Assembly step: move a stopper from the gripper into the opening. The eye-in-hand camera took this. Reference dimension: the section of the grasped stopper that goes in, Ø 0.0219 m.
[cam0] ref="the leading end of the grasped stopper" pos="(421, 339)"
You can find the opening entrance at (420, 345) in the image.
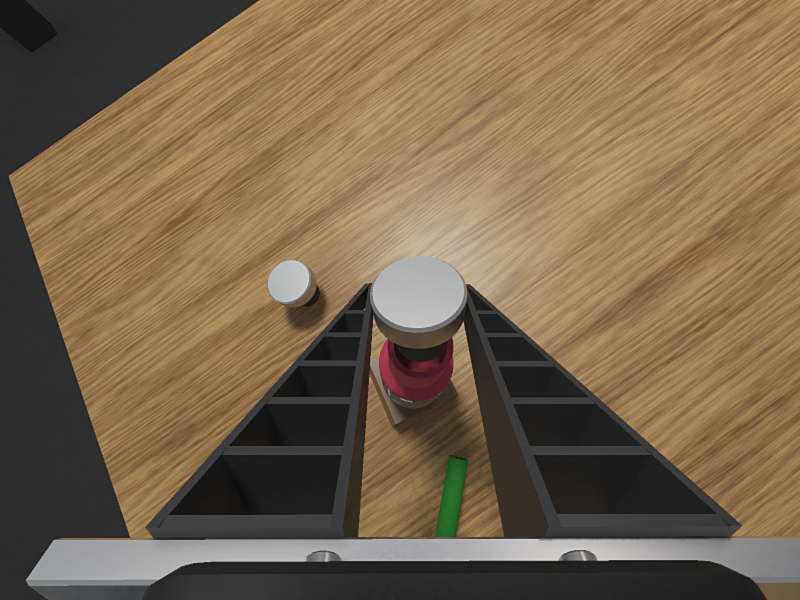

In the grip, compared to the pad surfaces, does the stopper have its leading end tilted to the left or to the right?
Right
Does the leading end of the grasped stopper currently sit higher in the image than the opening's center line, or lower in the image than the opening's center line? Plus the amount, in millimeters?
1 mm lower
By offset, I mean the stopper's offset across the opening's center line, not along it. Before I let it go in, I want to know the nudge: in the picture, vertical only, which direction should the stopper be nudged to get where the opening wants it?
Up
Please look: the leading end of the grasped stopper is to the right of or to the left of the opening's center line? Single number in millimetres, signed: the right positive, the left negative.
-1
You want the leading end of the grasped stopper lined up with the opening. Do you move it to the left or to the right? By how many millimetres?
1 mm right
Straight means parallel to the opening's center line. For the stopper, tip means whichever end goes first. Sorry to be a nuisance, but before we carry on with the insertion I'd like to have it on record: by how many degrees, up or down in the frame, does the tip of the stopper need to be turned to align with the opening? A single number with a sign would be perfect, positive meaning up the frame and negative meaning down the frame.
+16°
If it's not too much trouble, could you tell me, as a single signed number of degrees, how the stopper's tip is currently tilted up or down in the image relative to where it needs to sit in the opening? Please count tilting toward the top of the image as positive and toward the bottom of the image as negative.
-16°
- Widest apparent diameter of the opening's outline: 54 px
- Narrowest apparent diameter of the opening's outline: 52 px
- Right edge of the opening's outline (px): (447, 345)
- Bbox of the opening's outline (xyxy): [393, 319, 447, 372]
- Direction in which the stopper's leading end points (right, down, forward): [0.08, 0.60, 0.79]
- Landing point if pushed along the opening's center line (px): (419, 347)
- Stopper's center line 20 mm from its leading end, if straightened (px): (425, 324)
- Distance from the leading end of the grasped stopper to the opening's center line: 1 mm
